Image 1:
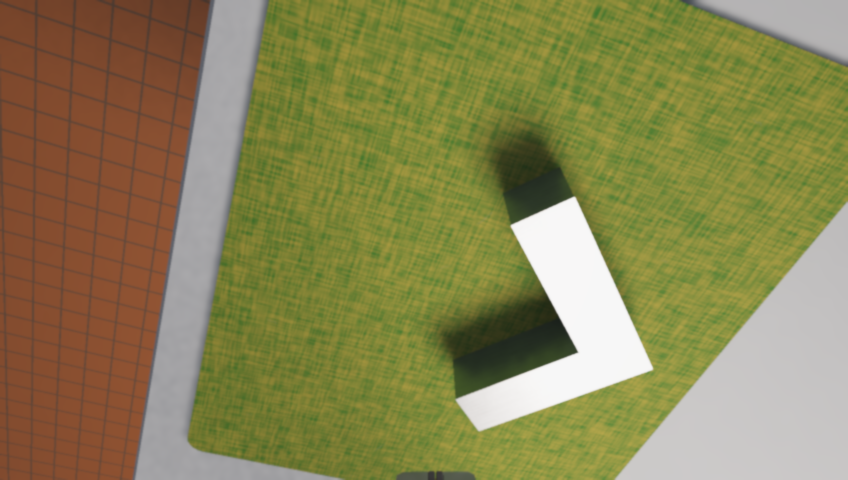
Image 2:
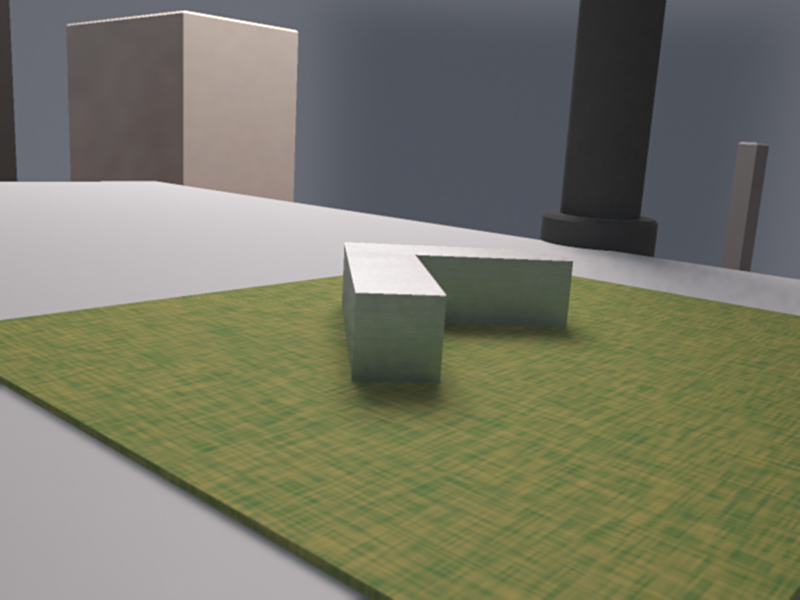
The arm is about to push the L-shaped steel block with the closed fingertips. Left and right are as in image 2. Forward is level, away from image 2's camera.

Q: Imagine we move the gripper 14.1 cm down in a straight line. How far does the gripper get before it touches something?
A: All the way
